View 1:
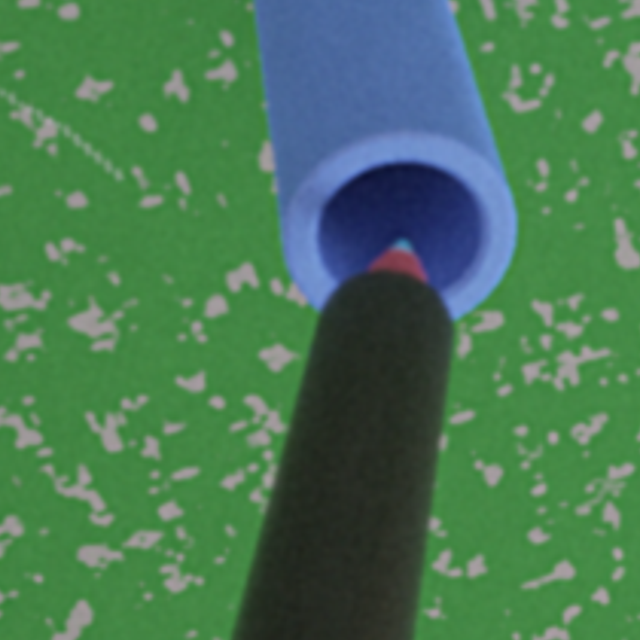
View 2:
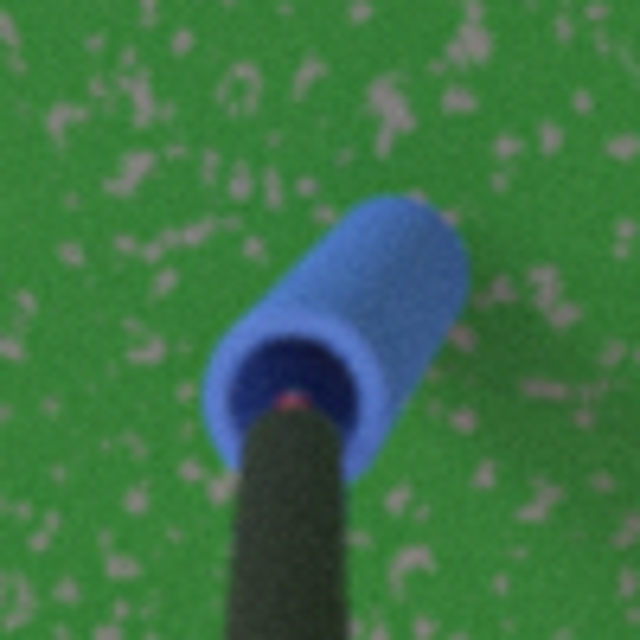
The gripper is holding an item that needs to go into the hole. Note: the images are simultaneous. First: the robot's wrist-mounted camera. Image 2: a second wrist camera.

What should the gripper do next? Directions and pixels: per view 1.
Tilt the item's back end 10 degrees to the right and 8 degrees away from the viewer, pivoting on its leading end. Then guide it straight in.
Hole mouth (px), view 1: (400, 237)
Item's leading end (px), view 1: (403, 246)
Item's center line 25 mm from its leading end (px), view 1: (371, 403)
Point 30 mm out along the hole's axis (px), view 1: (450, 467)
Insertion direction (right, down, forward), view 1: [-0.19, -0.45, 0.87]
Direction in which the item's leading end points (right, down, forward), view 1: [0.00, -0.37, 0.93]
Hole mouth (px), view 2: (295, 405)
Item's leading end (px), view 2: (293, 399)
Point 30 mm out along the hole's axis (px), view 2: (225, 496)
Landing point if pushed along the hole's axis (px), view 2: (294, 398)
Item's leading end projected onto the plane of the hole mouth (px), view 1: (402, 244)
